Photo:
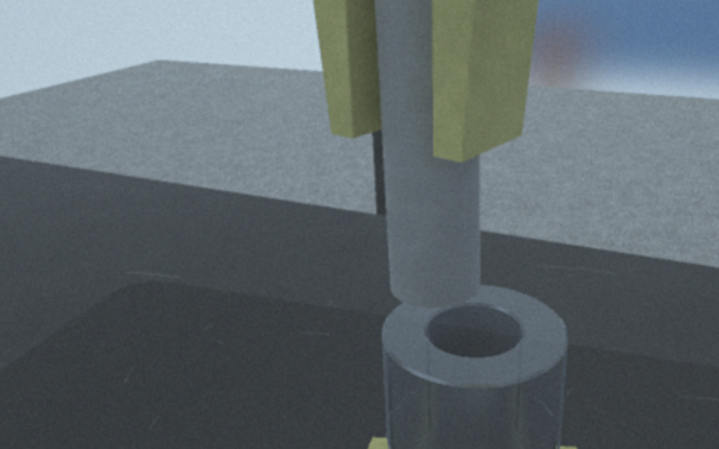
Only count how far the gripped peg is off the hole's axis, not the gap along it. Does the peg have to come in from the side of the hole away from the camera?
No

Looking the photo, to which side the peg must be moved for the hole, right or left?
Right

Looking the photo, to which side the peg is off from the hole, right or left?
Left

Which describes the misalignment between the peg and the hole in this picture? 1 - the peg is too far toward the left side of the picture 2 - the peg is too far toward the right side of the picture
1
